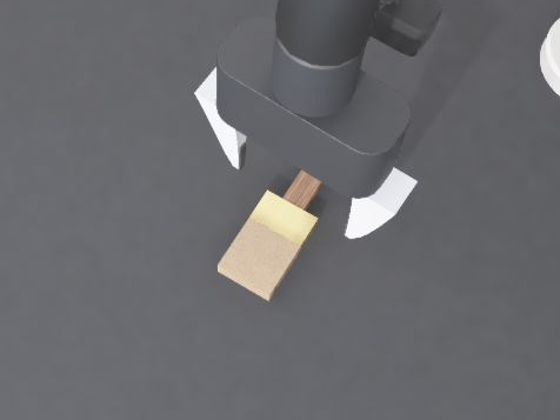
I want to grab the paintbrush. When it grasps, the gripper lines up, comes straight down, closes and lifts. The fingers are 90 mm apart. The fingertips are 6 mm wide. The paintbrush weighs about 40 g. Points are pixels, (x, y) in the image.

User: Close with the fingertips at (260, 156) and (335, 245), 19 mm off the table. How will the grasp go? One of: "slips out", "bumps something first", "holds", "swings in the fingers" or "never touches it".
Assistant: never touches it
